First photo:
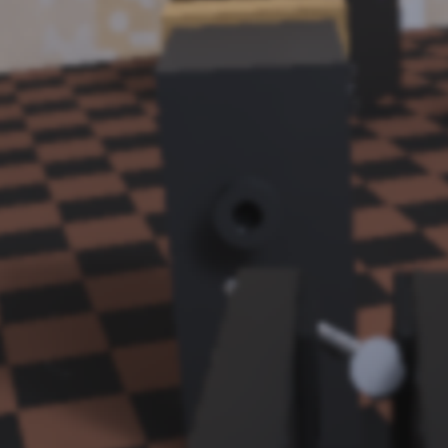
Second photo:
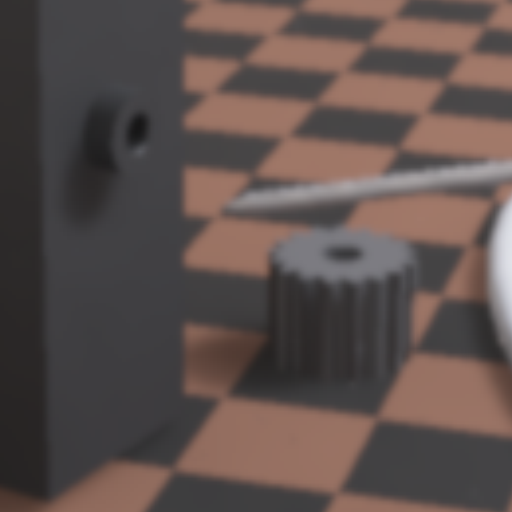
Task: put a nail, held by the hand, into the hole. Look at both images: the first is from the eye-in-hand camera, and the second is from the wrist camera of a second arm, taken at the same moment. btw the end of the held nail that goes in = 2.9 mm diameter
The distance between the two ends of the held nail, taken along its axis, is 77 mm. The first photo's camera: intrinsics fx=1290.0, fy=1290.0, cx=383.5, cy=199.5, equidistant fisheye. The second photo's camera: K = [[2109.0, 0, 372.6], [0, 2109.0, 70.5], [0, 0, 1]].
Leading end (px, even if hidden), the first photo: [228, 284]
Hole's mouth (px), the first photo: [247, 216]
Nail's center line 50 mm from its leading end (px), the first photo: [311, 330]
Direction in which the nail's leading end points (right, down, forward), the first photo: [-0.33, -0.06, 0.94]
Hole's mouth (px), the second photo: [138, 133]
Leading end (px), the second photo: [220, 208]
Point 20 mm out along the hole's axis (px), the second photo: [261, 159]
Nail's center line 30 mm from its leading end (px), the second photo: [434, 182]
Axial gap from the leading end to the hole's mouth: 15.6 mm
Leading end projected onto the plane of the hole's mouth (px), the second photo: [124, 186]
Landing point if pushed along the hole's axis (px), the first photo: [230, 252]
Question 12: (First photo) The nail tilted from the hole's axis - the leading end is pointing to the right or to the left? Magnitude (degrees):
Left, 13.4°
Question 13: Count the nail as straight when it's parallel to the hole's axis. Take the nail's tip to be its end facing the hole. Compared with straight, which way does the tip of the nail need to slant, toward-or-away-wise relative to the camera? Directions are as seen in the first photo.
Toward the camera
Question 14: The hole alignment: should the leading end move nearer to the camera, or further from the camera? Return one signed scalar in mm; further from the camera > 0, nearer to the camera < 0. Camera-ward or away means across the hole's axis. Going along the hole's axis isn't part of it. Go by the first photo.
-7.1
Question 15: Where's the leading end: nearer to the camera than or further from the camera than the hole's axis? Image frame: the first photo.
Further
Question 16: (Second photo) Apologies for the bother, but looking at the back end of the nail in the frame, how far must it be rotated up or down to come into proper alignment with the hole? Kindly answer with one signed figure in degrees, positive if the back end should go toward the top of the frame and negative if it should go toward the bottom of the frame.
-18.3°
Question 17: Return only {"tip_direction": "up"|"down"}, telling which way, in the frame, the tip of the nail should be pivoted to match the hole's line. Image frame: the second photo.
{"tip_direction": "up"}
